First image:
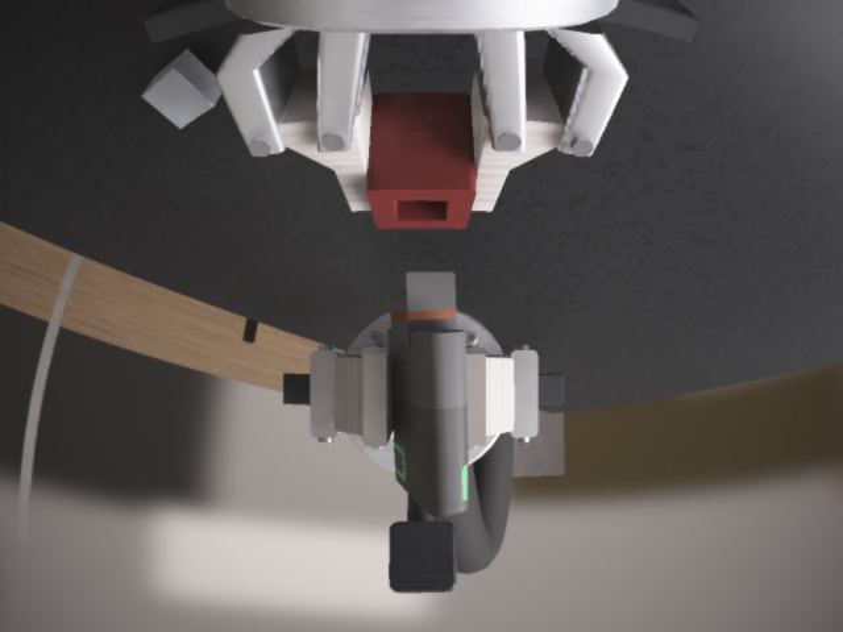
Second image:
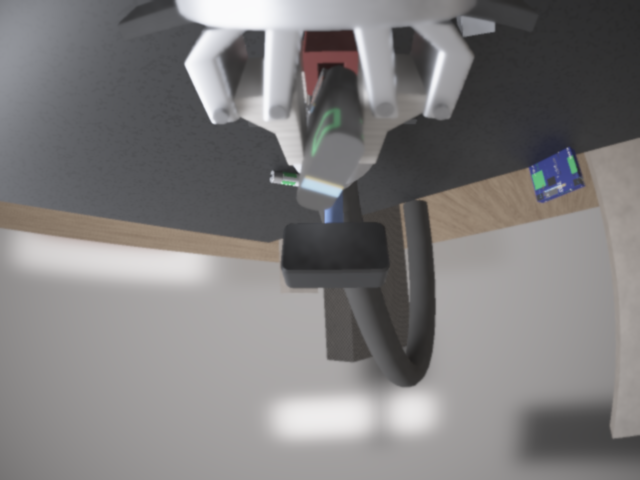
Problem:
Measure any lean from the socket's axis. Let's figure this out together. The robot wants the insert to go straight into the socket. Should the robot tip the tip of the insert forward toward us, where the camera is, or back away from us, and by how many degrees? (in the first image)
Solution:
Back away from us, 10 degrees.
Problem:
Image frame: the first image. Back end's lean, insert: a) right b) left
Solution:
a
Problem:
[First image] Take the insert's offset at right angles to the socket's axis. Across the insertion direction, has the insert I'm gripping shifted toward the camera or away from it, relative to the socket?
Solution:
It has shifted away from the camera.
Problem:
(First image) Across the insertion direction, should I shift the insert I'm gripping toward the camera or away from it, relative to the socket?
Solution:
I should shift it toward the camera.
